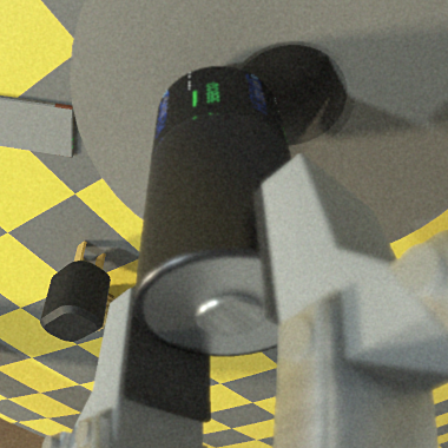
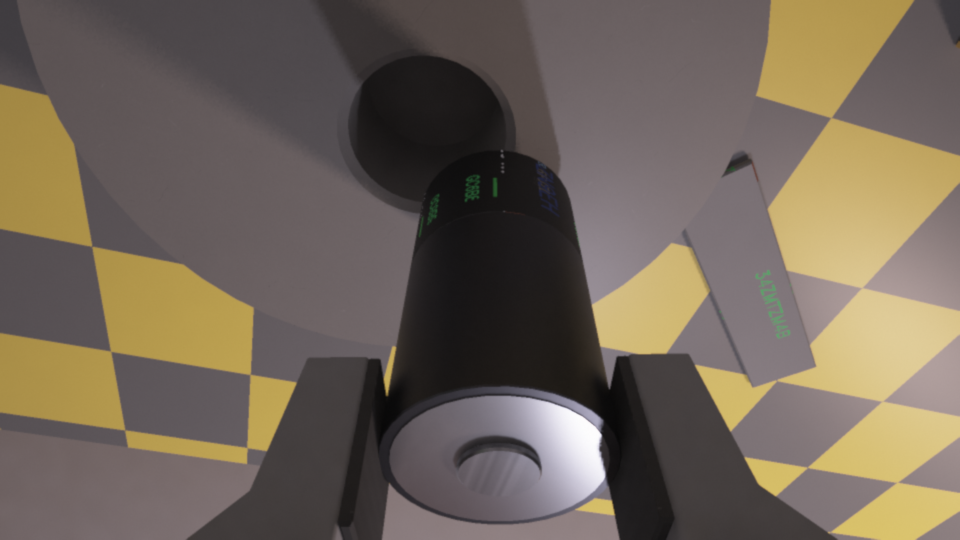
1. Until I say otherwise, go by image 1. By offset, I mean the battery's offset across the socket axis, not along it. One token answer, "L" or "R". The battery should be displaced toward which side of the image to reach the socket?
R
